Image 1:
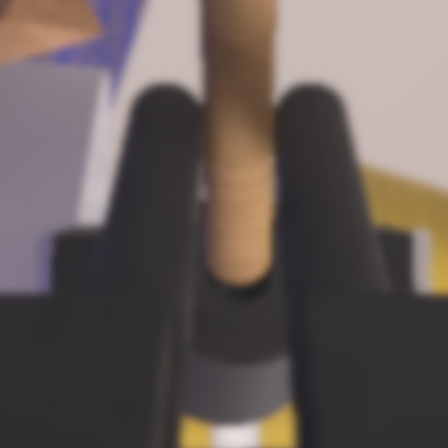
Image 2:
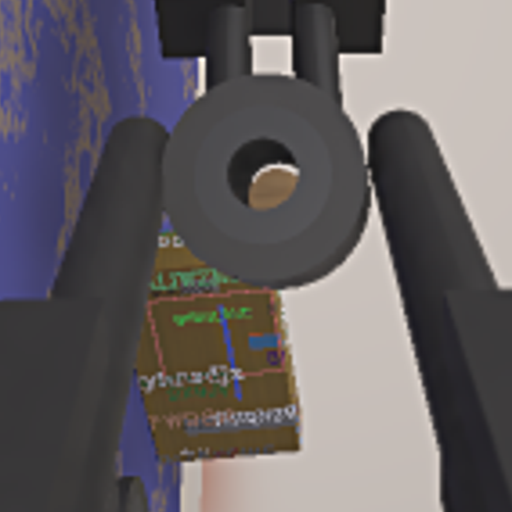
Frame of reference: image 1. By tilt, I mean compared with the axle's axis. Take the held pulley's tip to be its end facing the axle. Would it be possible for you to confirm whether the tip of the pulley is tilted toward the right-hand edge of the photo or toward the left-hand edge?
It is tilted toward the right-hand edge.
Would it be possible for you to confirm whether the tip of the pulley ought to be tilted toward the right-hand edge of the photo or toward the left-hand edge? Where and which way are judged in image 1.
It ought to be tilted toward the left-hand edge.
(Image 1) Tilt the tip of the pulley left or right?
Left
